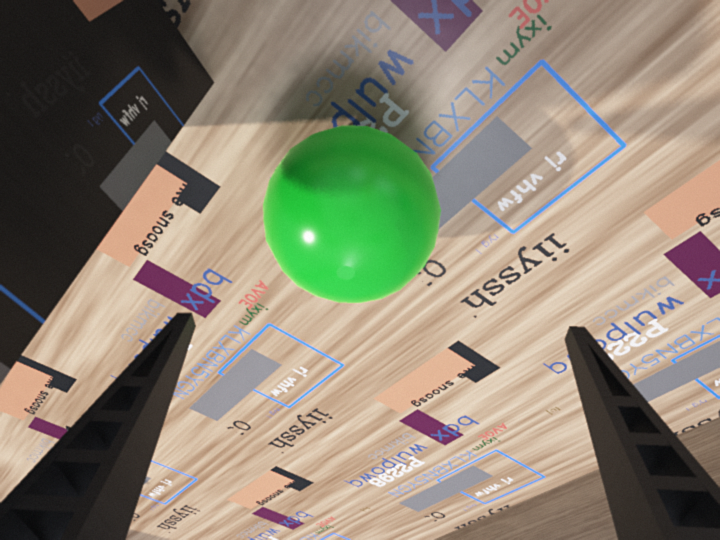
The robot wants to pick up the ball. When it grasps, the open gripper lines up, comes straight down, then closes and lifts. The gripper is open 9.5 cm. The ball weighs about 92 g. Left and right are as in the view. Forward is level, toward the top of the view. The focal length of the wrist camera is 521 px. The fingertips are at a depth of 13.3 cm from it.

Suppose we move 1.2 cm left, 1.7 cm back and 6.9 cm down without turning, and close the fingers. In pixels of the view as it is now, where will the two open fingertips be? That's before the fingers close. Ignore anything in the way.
[225, 219] and [476, 226]

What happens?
It's held firmly, and lifts cleanly.
